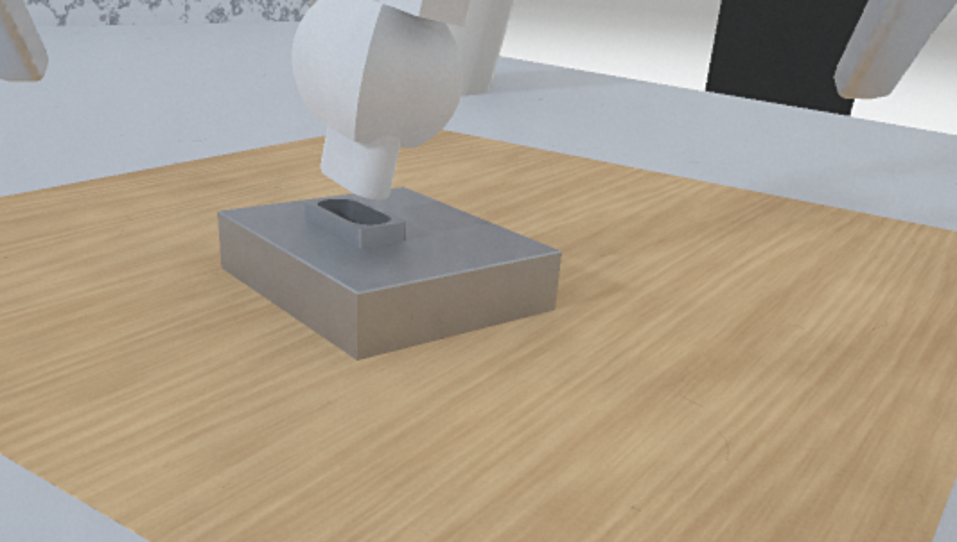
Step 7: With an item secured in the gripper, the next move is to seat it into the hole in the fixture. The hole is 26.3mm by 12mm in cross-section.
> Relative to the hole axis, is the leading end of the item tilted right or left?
left
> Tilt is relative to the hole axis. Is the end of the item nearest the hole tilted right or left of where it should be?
left
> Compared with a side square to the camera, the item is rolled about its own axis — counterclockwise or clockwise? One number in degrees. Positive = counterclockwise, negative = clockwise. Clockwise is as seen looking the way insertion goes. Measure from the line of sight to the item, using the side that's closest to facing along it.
35
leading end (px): x=353, y=184
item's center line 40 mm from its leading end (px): x=385, y=25
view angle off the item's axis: 76 degrees
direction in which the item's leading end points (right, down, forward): [-0.25, 0.85, 0.46]
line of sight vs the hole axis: 74 degrees
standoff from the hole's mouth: 7.3 mm
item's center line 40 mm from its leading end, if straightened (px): x=353, y=19
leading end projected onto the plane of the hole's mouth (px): x=353, y=211
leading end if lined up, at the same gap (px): x=353, y=184
